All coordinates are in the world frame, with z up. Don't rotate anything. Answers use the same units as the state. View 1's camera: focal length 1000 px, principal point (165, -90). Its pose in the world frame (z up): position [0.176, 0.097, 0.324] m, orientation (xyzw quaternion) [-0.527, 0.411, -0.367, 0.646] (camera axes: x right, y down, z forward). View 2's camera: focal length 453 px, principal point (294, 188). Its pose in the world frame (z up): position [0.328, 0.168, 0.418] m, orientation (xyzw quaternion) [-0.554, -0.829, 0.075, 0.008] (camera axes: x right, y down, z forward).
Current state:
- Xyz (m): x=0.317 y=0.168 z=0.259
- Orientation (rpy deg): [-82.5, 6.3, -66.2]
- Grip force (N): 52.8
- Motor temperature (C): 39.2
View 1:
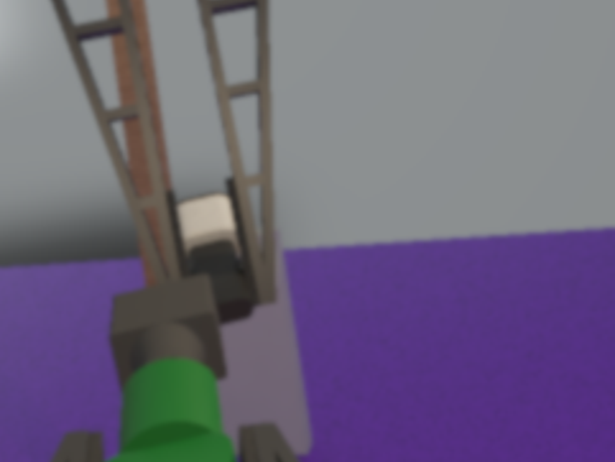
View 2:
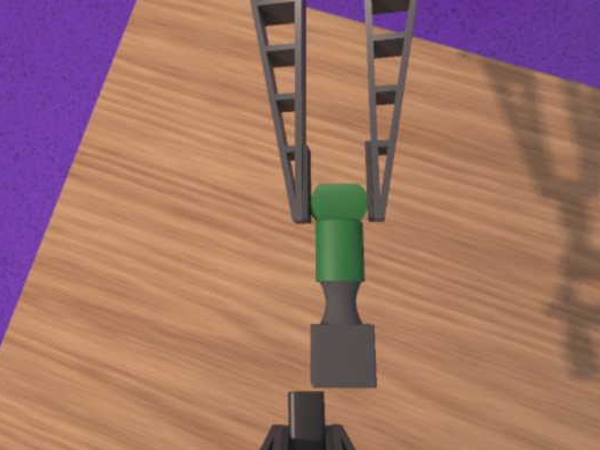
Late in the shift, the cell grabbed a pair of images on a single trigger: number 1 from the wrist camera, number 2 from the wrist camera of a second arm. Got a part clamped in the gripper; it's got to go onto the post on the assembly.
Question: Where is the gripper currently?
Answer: x=0.317 y=0.168 z=0.259
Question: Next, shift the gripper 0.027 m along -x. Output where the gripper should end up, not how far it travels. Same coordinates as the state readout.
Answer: x=0.290 y=0.168 z=0.259
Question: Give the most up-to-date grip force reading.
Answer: 52.8 N
